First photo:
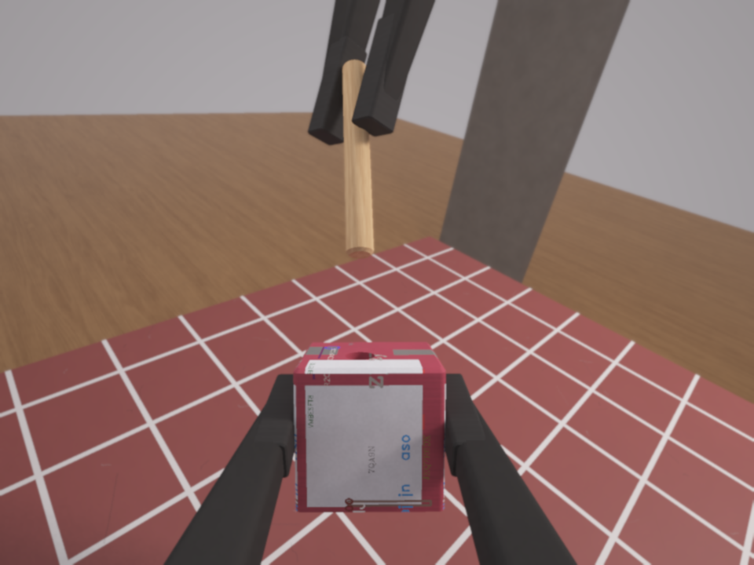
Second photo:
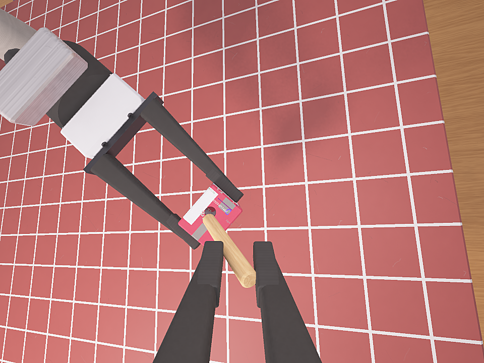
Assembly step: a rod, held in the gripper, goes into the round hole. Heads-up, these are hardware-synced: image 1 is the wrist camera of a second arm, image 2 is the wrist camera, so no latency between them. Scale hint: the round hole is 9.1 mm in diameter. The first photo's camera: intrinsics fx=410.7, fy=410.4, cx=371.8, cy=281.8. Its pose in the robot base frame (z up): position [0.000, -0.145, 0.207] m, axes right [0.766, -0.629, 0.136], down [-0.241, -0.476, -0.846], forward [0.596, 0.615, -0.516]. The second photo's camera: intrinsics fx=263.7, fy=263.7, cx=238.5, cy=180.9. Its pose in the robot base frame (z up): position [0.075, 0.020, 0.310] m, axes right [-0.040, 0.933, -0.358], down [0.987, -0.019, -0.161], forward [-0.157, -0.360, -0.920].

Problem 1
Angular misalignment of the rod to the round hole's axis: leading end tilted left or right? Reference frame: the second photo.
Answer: left
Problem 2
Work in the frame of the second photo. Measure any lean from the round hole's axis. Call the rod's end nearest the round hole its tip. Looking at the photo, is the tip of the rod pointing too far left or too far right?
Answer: It's pointing too far left.
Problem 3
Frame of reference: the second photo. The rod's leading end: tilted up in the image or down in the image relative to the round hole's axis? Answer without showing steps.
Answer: up
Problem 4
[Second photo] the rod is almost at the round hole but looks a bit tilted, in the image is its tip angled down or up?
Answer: its tip is angled up.
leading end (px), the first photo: (359, 255)
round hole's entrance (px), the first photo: (360, 355)
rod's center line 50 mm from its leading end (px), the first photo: (355, 114)
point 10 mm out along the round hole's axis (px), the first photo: (360, 323)
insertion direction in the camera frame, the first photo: [0.00, 1.00, 0.09]
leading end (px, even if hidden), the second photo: (208, 219)
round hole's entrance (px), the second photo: (210, 212)
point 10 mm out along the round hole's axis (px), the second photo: (209, 214)
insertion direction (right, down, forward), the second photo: [-0.07, -0.03, 1.00]
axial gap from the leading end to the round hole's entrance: 30.7 mm
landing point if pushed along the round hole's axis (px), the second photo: (210, 212)
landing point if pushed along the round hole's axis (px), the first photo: (360, 355)
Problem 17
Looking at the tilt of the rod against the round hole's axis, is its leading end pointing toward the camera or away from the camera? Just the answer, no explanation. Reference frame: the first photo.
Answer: toward
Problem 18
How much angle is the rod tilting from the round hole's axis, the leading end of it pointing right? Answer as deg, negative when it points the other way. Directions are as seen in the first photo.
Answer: 1
